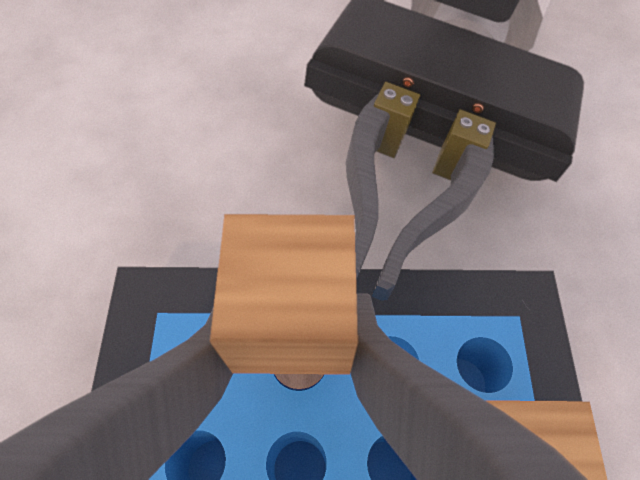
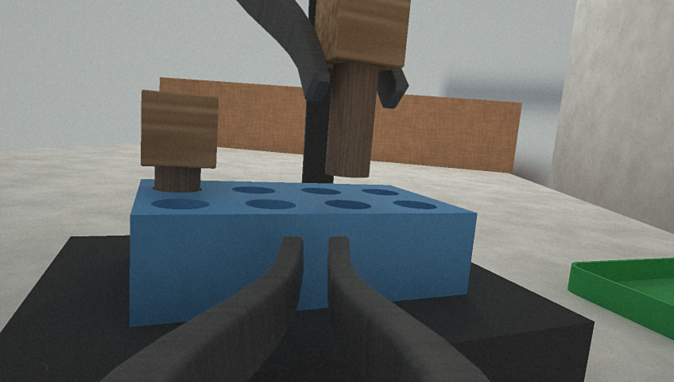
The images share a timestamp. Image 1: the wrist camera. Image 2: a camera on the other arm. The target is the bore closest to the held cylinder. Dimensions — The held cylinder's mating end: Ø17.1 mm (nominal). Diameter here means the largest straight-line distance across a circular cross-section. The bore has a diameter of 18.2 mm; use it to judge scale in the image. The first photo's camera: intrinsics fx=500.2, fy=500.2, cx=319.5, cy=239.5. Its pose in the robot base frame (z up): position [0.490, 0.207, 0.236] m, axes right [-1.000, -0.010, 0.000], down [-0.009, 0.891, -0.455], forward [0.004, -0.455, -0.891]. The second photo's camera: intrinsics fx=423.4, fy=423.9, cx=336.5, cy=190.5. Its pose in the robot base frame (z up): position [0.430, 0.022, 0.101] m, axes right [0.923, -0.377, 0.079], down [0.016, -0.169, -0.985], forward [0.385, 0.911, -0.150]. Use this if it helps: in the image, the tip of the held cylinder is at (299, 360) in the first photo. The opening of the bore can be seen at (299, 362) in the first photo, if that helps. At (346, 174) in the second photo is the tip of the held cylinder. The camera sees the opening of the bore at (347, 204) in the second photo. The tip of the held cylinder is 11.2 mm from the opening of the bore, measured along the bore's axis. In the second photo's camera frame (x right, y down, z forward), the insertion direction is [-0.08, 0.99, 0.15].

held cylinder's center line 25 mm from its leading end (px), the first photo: (296, 337)
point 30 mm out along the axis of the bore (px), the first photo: (295, 336)
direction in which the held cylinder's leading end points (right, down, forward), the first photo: [0.00, 0.46, 0.89]
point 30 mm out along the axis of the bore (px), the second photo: (354, 125)
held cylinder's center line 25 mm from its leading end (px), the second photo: (352, 108)
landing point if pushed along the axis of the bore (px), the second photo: (344, 203)
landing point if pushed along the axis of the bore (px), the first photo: (300, 368)
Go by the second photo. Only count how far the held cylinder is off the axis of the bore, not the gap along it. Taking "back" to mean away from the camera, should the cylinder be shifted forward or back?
forward
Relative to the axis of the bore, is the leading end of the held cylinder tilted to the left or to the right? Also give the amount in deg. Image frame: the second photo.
0.0°
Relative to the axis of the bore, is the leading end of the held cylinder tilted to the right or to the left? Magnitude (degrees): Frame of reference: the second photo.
0.0°
